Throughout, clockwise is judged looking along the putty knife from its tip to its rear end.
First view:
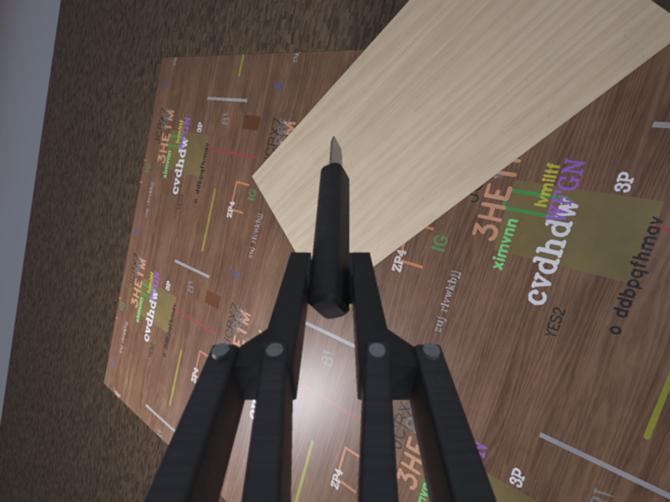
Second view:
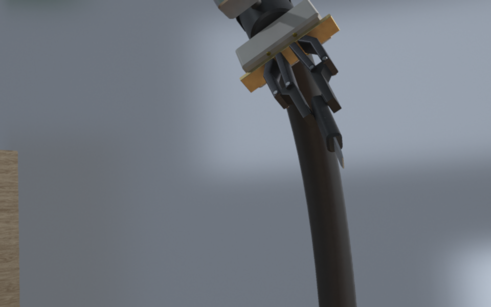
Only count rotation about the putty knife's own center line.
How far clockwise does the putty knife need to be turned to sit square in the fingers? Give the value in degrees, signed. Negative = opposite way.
-27
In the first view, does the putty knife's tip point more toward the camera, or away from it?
away
